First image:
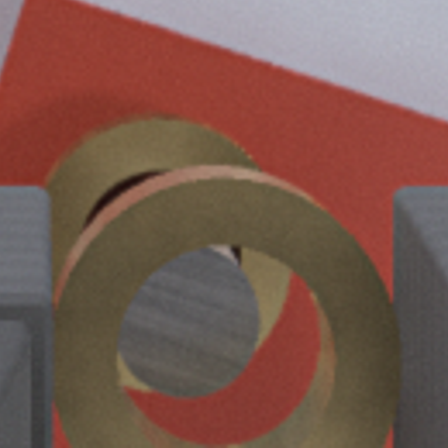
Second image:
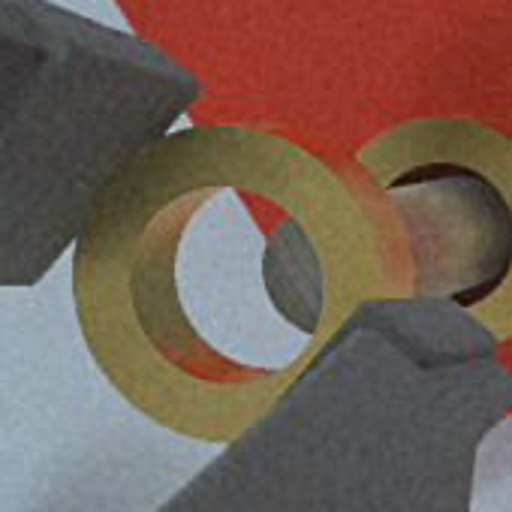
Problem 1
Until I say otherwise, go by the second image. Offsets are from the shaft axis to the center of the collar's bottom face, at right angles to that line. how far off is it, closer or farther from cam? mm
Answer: farther, 1.3 mm
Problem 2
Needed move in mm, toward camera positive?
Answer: 1.3 mm
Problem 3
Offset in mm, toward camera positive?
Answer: -1.3 mm
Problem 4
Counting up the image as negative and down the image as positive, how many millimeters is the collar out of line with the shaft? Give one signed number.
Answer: -1.0 mm
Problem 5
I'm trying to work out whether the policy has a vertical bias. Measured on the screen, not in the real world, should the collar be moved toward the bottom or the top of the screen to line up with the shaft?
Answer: Bottom
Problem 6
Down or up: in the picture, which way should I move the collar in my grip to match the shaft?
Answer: down
